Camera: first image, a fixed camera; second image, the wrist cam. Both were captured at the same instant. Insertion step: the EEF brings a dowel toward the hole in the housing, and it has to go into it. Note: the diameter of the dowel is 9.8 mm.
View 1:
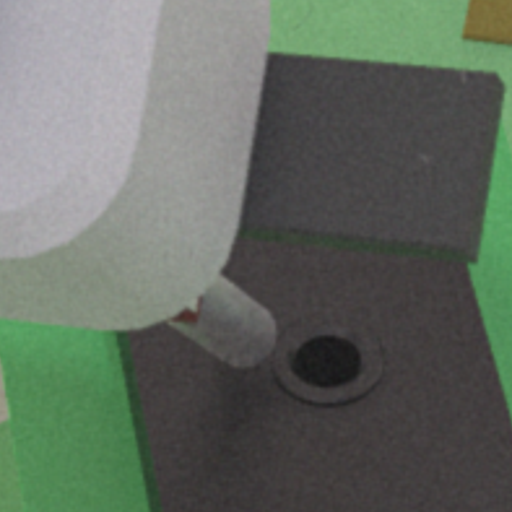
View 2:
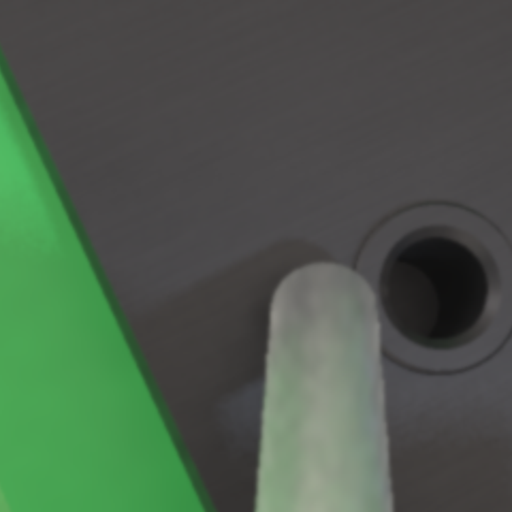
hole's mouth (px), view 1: (327, 356)
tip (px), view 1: (244, 335)
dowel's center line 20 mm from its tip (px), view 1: (205, 307)
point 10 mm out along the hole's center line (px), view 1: (328, 313)
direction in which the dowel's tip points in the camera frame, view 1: [0.25, 0.15, 0.96]
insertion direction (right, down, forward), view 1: [0.00, 0.59, 0.80]
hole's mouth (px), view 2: (440, 287)
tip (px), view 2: (324, 311)
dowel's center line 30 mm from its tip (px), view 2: (324, 488)
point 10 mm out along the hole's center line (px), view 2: (464, 277)
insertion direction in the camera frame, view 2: [-0.14, 0.17, 0.97]
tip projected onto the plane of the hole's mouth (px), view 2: (317, 314)
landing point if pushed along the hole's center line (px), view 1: (245, 353)
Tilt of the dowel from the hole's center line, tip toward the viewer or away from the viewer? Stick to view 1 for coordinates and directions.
away
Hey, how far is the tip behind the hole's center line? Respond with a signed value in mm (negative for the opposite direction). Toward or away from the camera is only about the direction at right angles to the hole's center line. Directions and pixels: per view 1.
1
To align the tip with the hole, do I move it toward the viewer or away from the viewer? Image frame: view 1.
toward
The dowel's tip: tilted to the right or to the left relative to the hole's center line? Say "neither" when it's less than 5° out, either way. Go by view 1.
right
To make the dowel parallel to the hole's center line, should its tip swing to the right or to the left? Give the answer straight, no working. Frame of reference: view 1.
left
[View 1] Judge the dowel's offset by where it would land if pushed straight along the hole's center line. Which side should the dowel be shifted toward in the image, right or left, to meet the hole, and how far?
Right, 12 mm
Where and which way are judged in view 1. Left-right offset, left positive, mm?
12 mm
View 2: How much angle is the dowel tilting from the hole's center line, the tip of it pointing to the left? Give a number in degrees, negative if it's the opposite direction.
-7
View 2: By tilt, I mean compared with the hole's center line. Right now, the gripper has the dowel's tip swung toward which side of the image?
Right
